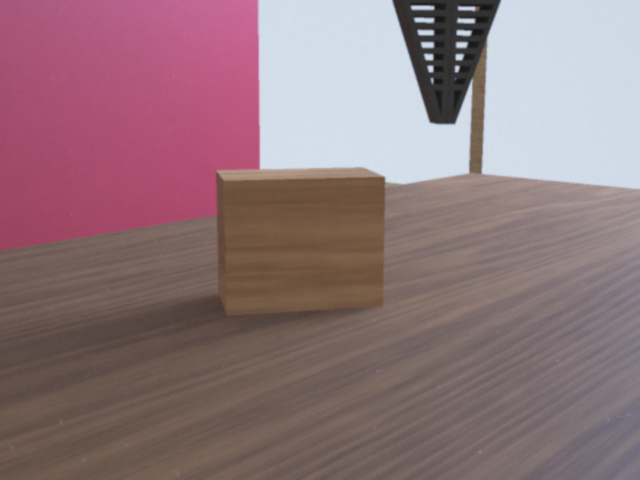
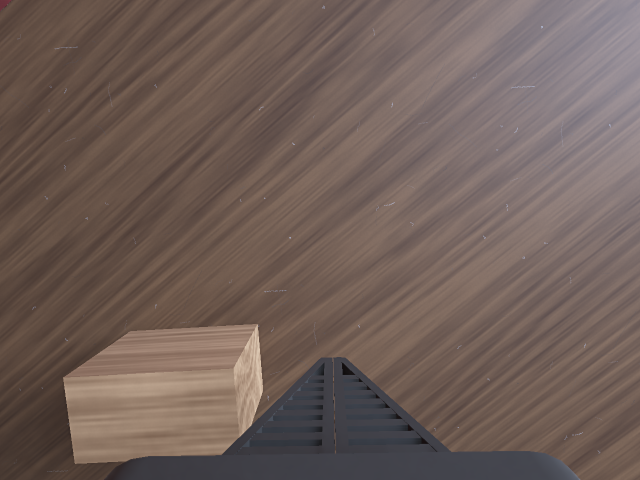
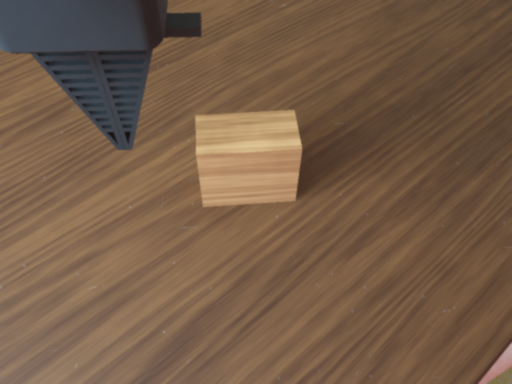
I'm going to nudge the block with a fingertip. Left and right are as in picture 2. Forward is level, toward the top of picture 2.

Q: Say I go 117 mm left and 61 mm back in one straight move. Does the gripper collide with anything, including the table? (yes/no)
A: no
